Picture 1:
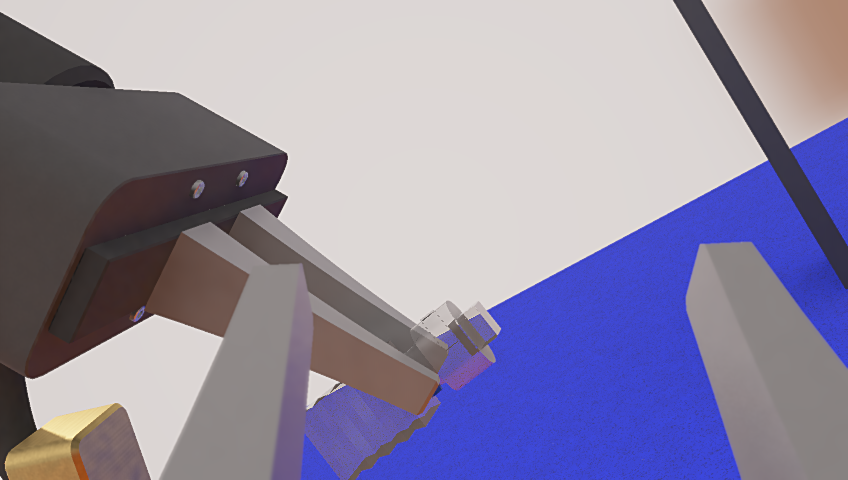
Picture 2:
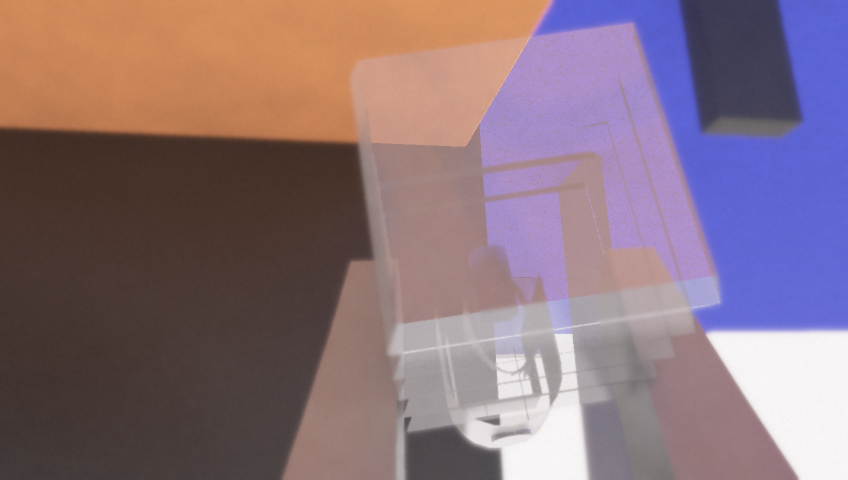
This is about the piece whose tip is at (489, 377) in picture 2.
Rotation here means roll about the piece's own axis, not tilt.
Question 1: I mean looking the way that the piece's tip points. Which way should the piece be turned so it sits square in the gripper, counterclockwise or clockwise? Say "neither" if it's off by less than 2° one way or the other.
Clockwise
